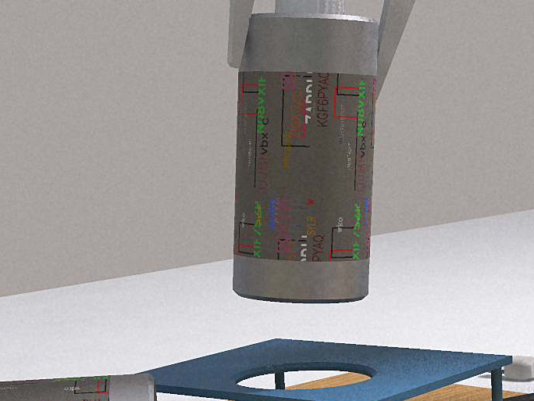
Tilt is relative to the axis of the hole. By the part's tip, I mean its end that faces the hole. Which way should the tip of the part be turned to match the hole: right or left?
Right
